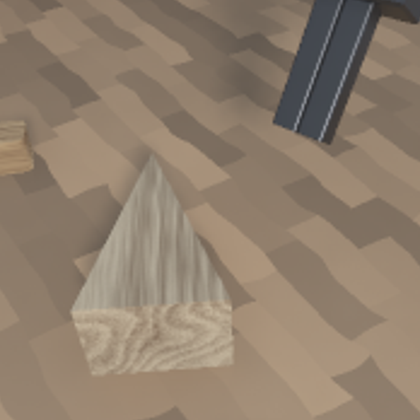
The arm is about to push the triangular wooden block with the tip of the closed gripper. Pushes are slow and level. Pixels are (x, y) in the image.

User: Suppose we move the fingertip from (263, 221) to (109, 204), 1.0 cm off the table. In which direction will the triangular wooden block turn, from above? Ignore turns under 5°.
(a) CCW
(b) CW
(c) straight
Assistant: a
